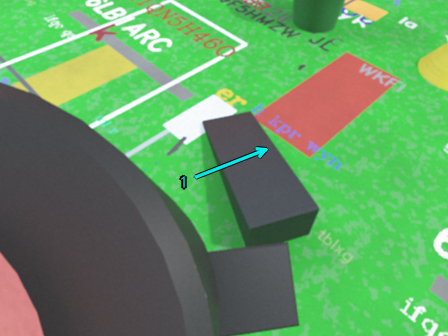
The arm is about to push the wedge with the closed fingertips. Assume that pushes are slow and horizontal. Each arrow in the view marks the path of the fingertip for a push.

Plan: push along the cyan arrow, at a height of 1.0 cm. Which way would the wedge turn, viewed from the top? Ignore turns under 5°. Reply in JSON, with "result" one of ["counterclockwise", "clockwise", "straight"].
{"result": "clockwise"}
